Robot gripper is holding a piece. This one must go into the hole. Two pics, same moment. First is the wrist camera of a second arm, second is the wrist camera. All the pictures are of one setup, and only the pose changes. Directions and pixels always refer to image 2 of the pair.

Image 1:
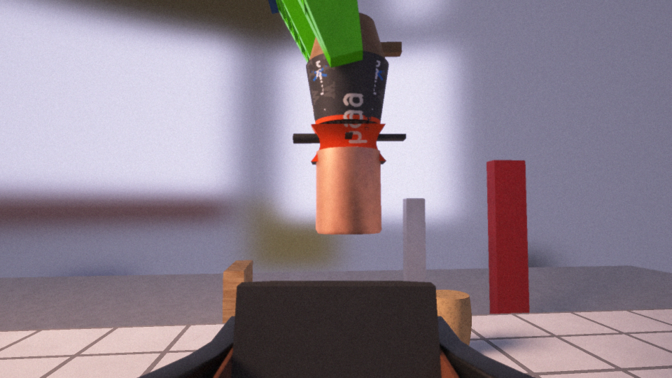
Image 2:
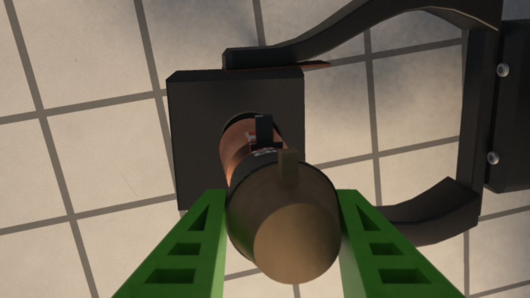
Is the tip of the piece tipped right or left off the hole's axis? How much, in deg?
Left, 10.0 deg

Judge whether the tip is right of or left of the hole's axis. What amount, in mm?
0 mm
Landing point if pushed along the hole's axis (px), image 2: (251, 135)

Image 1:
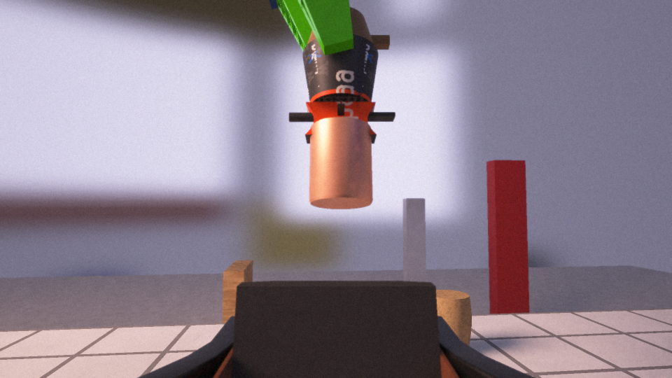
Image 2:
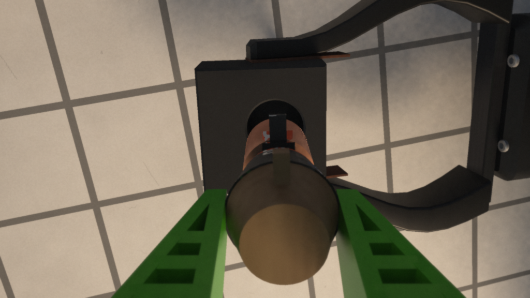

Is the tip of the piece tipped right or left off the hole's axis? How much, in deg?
0.0 deg

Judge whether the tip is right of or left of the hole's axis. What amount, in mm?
0 mm
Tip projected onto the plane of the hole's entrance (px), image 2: (275, 128)

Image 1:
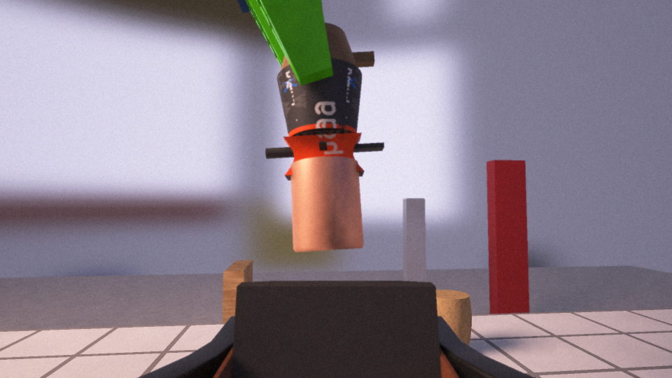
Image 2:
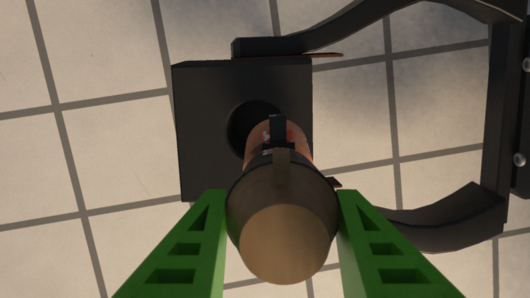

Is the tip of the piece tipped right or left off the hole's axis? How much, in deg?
Left, 4.3 deg

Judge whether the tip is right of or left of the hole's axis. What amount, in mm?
Right, 7 mm
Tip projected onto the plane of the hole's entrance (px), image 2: (278, 141)

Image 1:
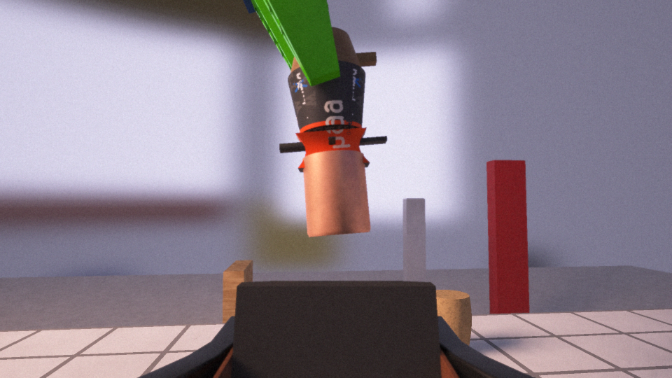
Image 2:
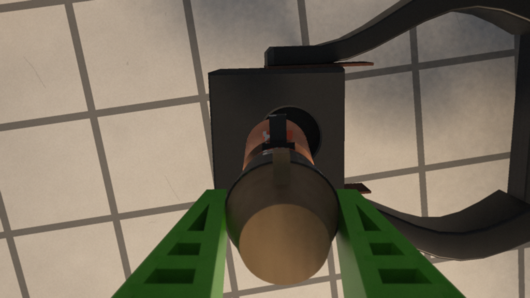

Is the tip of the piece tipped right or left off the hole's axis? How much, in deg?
Left, 6.2 deg

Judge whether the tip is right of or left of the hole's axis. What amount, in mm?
Left, 3 mm
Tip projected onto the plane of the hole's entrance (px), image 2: (280, 138)
